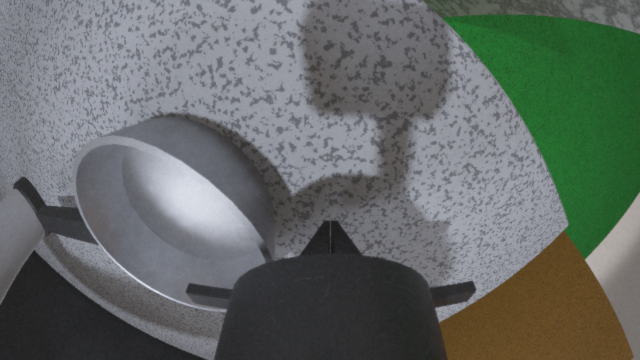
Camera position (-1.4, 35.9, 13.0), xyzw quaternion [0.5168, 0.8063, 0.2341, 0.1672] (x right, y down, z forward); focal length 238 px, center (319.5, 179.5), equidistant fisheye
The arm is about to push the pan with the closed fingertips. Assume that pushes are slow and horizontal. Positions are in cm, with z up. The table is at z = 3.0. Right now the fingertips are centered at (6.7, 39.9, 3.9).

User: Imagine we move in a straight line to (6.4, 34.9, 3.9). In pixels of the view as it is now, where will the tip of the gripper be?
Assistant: (242, 190)

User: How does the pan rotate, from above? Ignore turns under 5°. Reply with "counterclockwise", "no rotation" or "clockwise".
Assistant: counterclockwise
